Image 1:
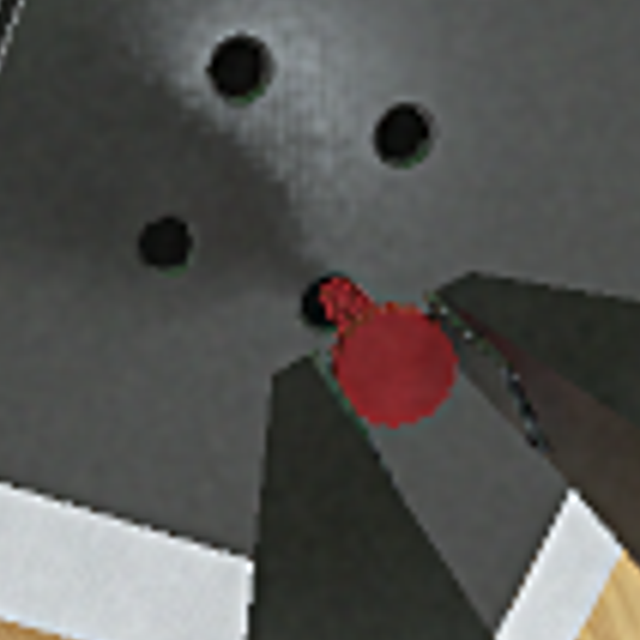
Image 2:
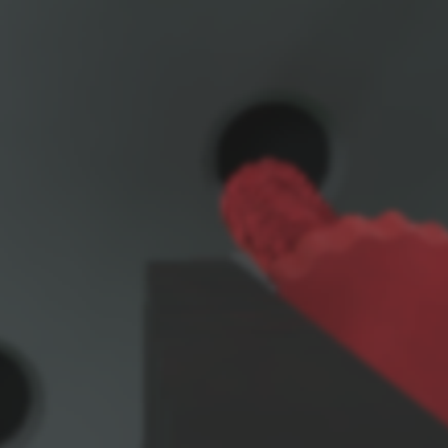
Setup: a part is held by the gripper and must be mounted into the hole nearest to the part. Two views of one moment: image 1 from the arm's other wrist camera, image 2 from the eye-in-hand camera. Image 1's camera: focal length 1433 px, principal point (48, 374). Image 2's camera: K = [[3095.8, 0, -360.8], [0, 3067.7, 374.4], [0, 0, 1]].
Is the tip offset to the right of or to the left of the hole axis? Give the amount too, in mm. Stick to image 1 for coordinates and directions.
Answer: 0 mm
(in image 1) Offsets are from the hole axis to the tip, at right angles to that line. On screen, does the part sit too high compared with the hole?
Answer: Yes
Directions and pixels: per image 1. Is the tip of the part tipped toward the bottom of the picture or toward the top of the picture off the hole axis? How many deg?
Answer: Down, 1 degree
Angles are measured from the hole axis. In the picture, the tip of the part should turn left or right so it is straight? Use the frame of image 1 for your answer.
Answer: left
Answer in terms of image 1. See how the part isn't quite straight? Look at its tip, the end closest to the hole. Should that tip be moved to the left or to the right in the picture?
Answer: Left
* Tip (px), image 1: (339, 296)
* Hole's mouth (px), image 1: (329, 304)
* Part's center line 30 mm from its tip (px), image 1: (387, 358)
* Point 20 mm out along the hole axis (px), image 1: (379, 345)
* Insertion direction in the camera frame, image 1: [-0.14, -0.31, 0.94]
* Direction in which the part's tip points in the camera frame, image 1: [0.00, -0.30, 0.95]
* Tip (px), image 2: (265, 203)
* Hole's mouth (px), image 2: (274, 159)
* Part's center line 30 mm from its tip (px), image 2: (370, 335)
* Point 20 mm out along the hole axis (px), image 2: (301, 210)
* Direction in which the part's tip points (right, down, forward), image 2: [0.00, -0.30, 0.95]
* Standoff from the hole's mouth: 5 mm
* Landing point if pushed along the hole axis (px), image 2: (260, 192)
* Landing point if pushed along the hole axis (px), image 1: (328, 288)
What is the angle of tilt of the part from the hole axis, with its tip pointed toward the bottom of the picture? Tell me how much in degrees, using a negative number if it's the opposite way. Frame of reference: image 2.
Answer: -5
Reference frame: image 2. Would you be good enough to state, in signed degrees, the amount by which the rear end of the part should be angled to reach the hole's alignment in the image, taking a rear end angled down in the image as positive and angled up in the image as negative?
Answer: -5°
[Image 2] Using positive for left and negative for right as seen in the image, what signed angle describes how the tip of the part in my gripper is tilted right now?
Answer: 7°
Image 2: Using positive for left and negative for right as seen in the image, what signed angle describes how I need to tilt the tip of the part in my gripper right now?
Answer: -7°
